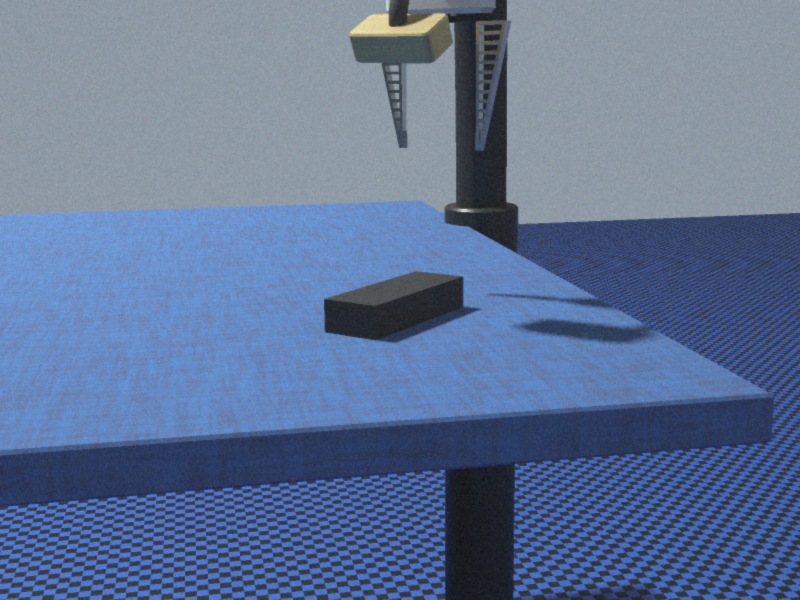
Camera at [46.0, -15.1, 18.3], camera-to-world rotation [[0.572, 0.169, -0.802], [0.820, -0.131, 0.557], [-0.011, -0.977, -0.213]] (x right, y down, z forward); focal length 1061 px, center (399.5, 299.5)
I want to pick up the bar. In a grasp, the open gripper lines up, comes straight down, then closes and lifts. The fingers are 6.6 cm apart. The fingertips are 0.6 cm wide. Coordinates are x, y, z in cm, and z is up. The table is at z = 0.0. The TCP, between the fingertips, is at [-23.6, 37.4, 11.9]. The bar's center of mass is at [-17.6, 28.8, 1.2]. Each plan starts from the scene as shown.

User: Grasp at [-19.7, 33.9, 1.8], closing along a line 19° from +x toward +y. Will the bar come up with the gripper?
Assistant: Yes

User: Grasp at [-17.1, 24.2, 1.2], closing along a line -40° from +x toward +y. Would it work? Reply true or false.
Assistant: false

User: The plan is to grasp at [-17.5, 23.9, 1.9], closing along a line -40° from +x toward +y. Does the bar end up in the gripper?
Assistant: No.

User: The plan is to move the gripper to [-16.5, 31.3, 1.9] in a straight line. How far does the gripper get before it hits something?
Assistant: About 12.9 cm

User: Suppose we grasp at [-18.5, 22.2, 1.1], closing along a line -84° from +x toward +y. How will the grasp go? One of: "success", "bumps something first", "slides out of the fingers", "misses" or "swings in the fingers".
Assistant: bumps something first

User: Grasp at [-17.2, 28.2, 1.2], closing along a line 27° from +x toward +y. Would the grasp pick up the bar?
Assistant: Yes.
